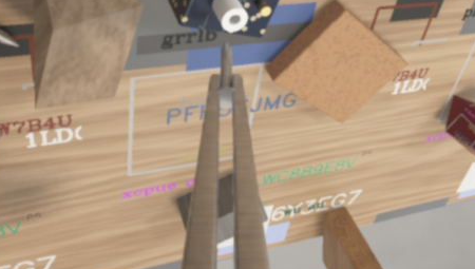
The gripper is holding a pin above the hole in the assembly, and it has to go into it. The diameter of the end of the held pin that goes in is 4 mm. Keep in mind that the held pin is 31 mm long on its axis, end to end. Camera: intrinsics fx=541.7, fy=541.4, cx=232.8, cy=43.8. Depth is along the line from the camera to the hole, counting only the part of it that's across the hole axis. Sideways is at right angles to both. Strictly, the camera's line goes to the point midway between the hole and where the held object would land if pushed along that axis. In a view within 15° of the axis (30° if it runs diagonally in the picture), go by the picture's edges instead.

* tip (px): [226, 40]
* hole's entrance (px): [234, 20]
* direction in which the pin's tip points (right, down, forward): [-0.01, -0.62, 0.79]
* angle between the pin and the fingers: 0.0°

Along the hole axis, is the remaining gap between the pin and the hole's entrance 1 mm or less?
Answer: yes
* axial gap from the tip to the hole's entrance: 0 mm
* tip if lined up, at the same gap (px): [235, 20]
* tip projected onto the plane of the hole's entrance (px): [225, 39]

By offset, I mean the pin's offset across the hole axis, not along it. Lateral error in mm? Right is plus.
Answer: -6 mm

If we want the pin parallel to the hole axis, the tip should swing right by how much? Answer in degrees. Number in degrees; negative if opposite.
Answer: -17.2

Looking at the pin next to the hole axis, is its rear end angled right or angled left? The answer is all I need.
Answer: left

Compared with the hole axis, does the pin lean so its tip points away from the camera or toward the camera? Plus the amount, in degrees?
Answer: 7.8° away

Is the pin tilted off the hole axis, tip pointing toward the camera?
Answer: no

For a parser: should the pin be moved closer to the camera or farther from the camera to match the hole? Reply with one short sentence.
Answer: It should be moved closer to the camera.

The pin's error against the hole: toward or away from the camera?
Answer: Away
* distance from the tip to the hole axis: 8 mm
